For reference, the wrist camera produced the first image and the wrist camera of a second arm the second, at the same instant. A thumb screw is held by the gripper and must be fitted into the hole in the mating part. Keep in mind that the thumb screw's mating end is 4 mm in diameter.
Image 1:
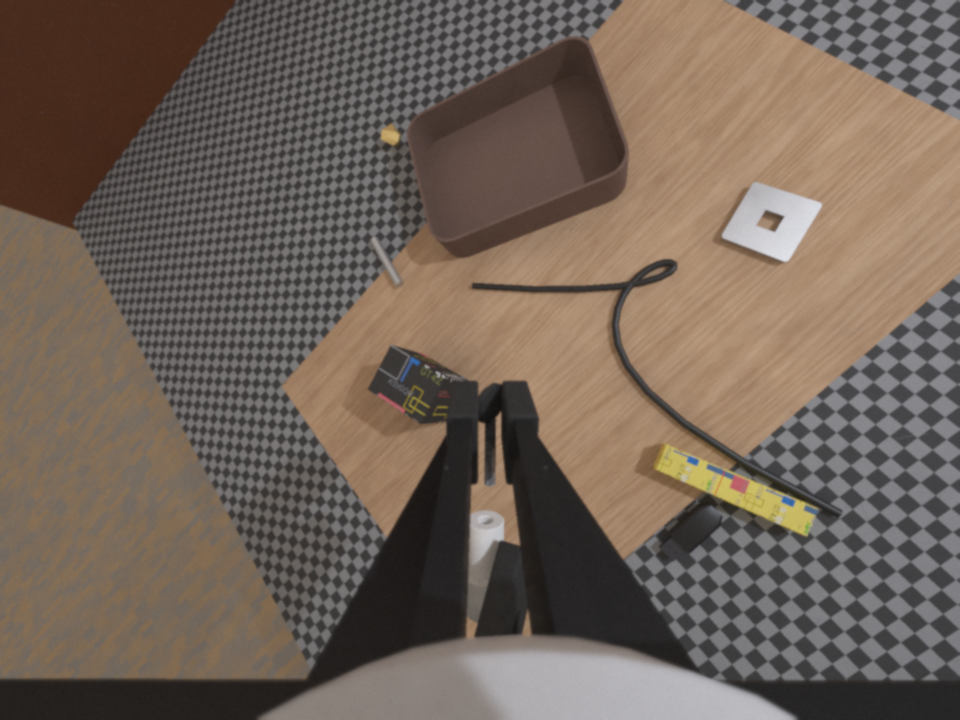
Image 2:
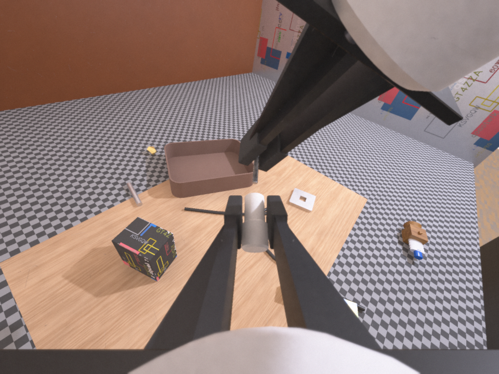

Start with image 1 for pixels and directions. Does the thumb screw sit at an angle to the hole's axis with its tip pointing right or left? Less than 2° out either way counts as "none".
none
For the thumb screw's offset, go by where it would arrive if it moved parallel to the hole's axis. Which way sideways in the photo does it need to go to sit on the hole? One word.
left
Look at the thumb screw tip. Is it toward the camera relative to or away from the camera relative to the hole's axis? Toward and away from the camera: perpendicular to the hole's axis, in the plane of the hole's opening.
away
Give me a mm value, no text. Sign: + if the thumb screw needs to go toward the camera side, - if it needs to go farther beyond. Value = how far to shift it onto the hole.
1.4
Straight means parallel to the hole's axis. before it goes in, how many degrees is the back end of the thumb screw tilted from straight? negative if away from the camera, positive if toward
+8°
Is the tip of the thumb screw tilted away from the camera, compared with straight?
Yes
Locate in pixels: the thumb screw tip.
(489, 483)
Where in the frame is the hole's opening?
(485, 519)
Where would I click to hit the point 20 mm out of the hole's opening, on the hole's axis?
(485, 464)
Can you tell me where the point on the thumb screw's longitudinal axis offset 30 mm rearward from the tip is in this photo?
(490, 403)
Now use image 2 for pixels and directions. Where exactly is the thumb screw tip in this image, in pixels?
(255, 183)
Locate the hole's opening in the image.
(254, 197)
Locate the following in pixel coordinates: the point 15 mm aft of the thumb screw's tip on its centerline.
(256, 164)
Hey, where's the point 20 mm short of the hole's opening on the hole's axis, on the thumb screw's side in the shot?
(254, 172)
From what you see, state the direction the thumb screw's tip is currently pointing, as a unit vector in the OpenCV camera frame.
[-0.07, 0.91, -0.41]
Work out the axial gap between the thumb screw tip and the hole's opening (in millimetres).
12.6 mm
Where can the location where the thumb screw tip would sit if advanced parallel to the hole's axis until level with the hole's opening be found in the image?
(255, 198)
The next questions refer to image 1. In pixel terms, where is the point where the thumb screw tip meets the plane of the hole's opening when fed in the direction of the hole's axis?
(489, 517)
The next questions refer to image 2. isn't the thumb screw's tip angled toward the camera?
no
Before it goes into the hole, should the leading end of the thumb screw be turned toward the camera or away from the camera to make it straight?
toward
